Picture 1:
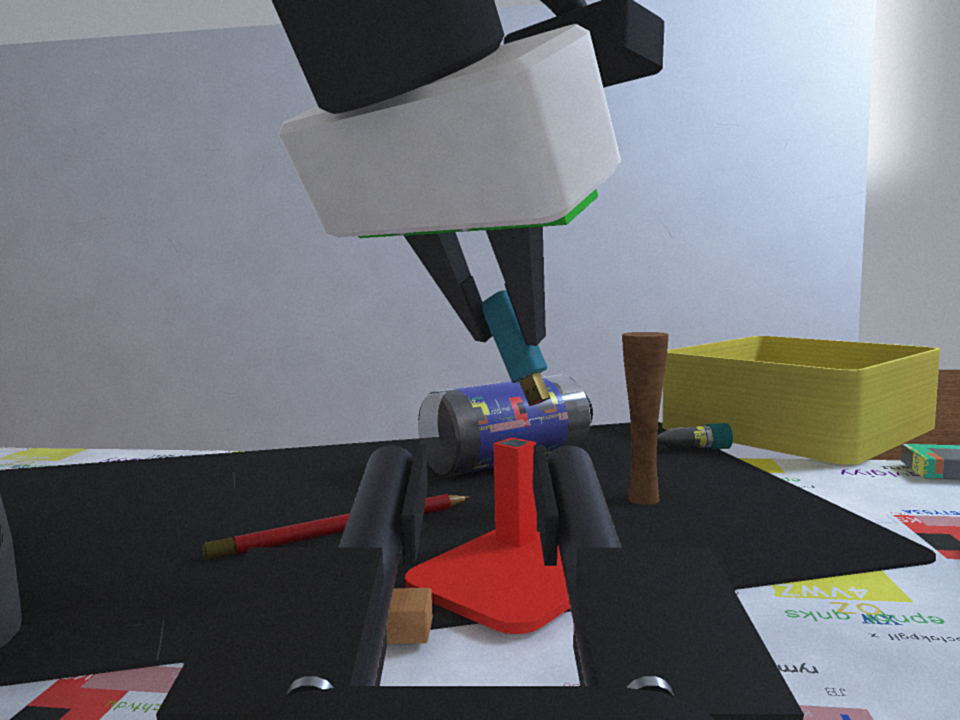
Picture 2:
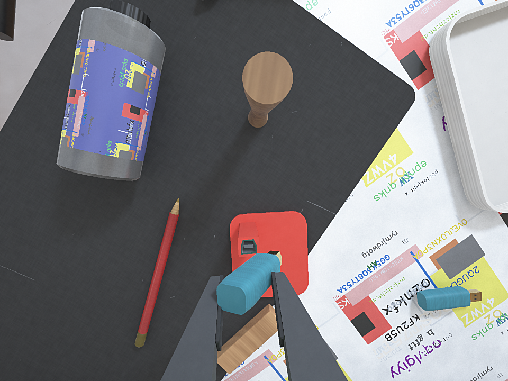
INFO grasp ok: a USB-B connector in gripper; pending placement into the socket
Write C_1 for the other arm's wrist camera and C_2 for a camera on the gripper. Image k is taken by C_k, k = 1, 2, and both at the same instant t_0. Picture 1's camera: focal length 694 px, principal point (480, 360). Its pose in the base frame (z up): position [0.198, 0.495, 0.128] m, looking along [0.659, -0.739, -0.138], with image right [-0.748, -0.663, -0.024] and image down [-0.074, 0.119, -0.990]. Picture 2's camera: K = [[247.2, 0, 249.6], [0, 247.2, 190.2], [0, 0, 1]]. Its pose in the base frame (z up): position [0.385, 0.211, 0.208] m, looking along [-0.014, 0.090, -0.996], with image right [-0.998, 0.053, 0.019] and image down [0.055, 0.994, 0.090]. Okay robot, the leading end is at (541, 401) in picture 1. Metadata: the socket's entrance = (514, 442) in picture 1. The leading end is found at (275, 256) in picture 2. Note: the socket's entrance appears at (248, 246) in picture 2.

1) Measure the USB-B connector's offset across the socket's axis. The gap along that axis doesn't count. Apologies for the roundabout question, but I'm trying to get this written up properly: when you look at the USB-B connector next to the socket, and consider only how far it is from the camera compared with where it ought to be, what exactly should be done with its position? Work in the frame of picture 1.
Move it farther from the camera
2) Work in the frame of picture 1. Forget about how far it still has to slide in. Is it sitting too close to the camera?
Yes
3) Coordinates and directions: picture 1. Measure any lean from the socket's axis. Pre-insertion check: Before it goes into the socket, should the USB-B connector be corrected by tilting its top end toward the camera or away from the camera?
Its top end should be tilted 18.0° toward the camera.
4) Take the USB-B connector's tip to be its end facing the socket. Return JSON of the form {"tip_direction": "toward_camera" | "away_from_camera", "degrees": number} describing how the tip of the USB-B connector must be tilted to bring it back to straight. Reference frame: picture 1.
{"tip_direction": "away_from_camera", "degrees": 18.0}
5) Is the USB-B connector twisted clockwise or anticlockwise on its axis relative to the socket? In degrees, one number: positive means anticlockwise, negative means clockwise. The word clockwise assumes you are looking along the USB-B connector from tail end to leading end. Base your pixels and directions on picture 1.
0.0
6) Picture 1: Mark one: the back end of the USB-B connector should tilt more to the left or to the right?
right
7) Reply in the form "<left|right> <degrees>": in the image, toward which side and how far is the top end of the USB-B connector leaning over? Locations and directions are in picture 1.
left 21.7
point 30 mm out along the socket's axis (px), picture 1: (513, 375)
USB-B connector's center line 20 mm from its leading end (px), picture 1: (523, 358)
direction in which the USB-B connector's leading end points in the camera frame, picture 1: [0.37, 0.91, -0.19]
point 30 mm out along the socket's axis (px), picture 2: (249, 264)
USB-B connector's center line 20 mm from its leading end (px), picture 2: (261, 270)
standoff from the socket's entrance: 20 mm
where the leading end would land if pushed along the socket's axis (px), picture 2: (271, 246)
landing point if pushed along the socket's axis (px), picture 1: (541, 448)
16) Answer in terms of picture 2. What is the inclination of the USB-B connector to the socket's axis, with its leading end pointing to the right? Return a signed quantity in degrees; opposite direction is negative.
27.6
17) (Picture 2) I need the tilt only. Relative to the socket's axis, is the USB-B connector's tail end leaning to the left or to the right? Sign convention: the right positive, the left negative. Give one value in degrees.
-27.6
